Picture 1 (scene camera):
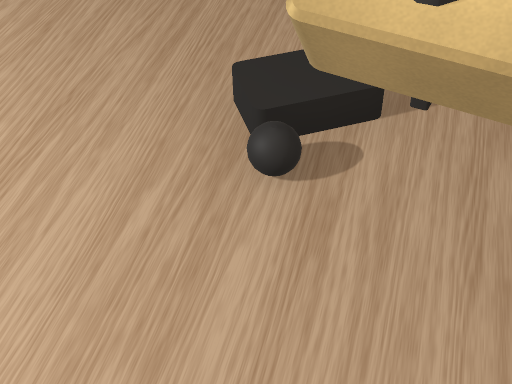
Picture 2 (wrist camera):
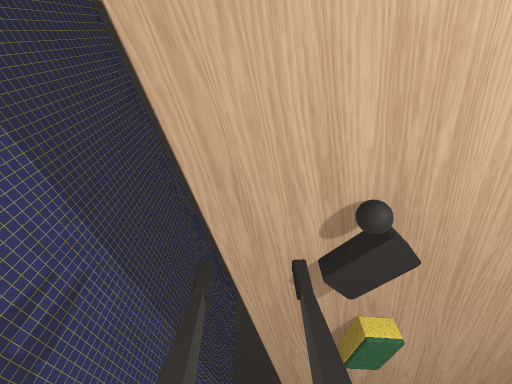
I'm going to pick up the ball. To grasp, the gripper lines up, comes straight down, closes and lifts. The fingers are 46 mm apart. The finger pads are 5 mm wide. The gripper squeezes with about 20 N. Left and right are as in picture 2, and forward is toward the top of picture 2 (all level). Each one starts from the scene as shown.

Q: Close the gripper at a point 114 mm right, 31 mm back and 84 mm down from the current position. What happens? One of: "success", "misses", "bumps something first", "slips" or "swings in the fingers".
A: success

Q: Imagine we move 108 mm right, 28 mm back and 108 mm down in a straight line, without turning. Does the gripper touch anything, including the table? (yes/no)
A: yes

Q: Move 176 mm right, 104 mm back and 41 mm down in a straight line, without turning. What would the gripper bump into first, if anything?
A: Nothing
